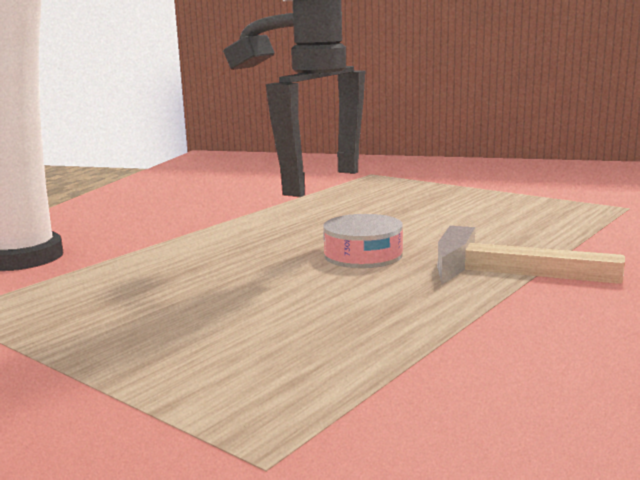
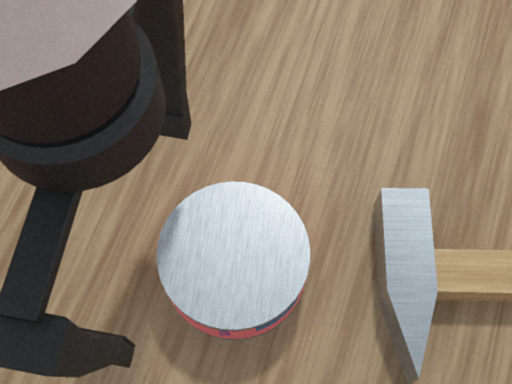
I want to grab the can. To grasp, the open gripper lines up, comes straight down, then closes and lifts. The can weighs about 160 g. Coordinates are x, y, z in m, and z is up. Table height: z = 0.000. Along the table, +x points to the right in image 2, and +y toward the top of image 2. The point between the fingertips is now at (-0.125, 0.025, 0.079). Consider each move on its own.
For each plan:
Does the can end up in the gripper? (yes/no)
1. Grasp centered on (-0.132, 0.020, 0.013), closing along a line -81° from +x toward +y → no
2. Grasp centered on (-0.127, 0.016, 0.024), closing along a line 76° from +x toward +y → no
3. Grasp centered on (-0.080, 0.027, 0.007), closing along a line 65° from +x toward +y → yes
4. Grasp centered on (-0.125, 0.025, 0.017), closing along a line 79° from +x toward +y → no
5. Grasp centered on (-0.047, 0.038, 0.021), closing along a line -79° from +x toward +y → no
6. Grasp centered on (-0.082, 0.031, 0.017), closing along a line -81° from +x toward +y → yes
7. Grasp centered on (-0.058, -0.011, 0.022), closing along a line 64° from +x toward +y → no
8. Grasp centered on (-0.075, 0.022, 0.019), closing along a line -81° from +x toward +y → yes
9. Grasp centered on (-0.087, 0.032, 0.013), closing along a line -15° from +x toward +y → yes
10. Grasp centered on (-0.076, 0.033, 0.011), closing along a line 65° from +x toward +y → yes
